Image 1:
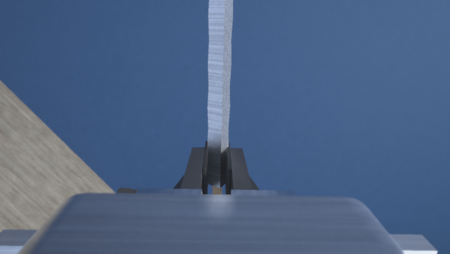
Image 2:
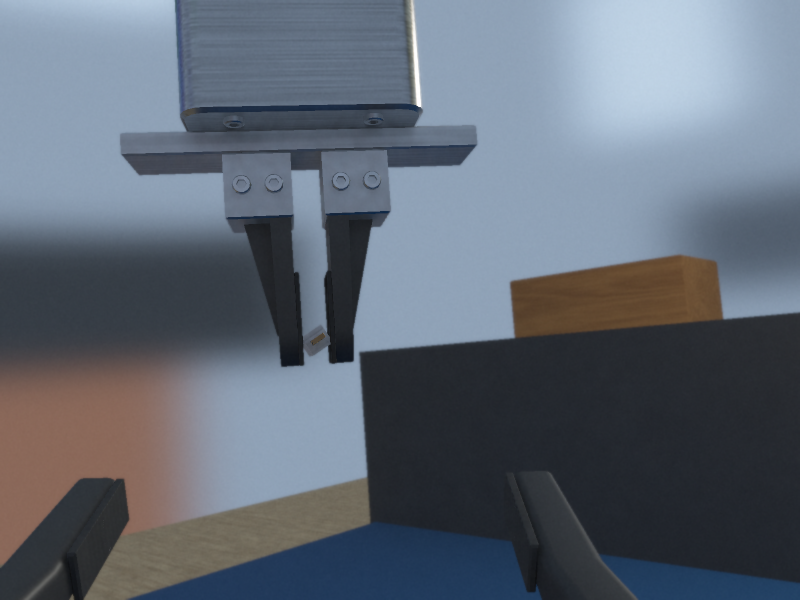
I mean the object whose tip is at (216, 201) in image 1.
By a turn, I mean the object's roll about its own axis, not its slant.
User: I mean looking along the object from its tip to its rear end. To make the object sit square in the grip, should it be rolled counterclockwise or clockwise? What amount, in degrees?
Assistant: 31 degrees clockwise
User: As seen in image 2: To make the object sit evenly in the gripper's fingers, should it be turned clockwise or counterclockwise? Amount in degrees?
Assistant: 31 degrees clockwise
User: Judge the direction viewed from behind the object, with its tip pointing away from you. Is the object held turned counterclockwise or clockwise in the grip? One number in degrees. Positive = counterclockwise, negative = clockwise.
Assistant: -31
